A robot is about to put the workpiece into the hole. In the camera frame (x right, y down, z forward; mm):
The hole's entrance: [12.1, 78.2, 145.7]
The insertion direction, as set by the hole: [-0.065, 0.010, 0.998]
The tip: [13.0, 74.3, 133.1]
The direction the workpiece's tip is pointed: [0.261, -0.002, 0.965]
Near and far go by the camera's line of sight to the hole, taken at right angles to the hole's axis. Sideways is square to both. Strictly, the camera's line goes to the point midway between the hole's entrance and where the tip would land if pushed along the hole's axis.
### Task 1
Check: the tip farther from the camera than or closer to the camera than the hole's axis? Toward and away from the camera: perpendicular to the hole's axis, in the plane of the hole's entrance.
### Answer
Closer
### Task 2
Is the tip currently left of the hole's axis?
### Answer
No
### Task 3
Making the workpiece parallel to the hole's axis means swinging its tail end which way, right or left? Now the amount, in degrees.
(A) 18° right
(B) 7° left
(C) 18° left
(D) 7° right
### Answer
A
